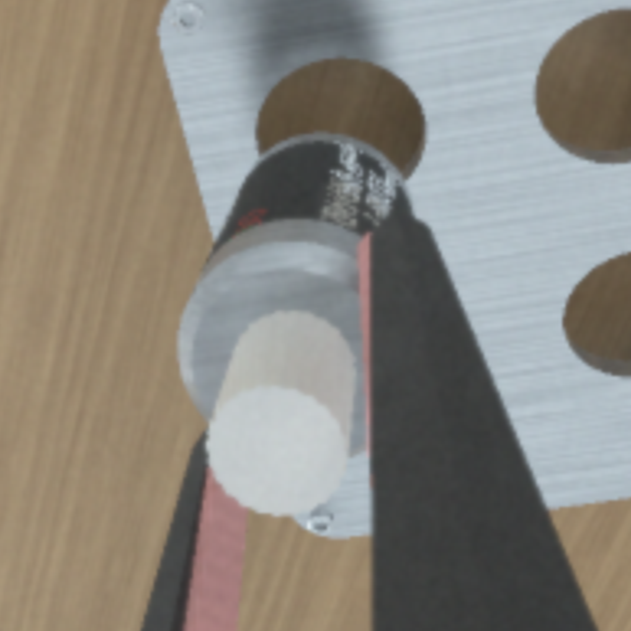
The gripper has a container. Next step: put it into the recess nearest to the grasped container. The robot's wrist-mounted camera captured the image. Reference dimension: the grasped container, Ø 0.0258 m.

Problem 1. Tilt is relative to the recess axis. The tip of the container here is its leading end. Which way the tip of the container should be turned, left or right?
It should be turned to the left.
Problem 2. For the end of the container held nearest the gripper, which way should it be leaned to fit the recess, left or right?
right
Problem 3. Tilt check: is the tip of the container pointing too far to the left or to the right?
right
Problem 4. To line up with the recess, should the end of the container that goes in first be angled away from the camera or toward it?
toward
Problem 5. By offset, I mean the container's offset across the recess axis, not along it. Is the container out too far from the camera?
Yes
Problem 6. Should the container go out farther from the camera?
No
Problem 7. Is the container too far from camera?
Yes
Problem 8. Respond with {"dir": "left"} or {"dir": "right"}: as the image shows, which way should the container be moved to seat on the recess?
{"dir": "right"}
